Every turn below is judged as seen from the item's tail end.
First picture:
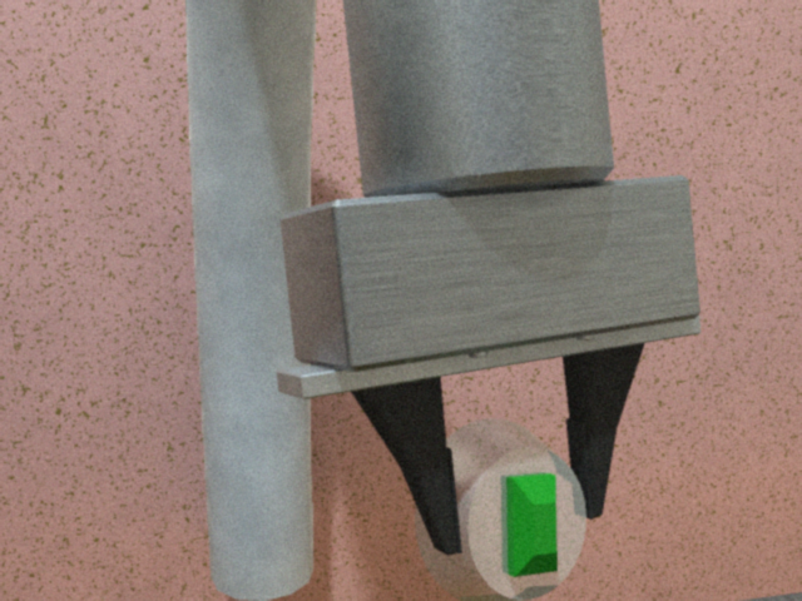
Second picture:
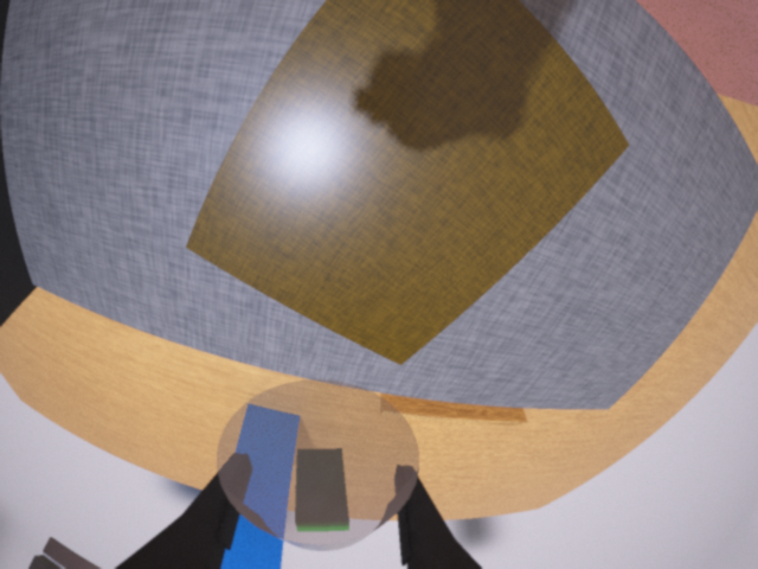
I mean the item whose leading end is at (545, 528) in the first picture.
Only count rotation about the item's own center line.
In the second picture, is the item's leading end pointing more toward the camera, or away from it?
away
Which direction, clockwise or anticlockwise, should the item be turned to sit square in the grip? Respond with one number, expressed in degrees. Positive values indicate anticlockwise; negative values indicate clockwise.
-7
